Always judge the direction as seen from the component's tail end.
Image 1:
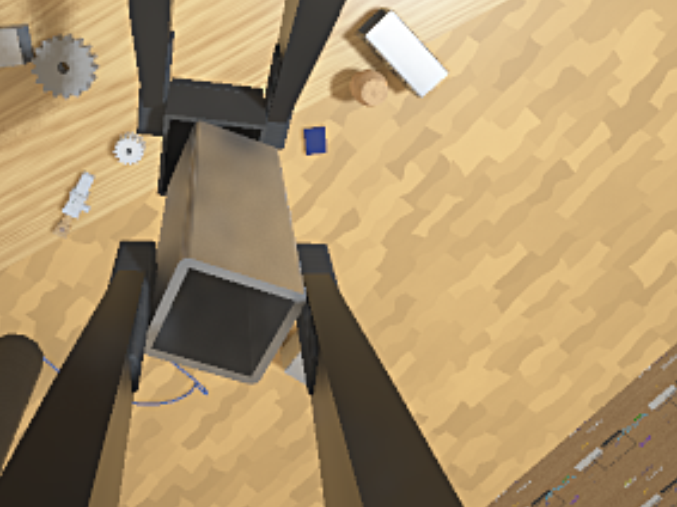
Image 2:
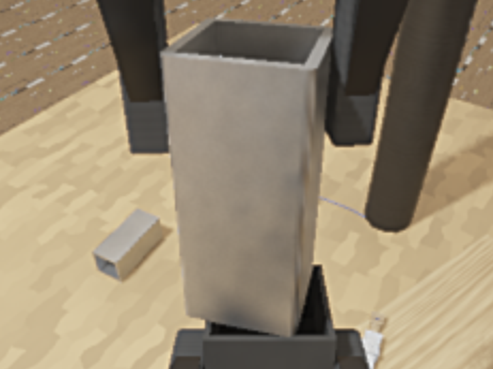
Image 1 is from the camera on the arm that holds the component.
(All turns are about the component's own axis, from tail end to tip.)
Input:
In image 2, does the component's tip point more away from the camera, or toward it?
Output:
Away

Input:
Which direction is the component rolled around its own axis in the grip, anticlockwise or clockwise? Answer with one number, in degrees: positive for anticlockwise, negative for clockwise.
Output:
-20
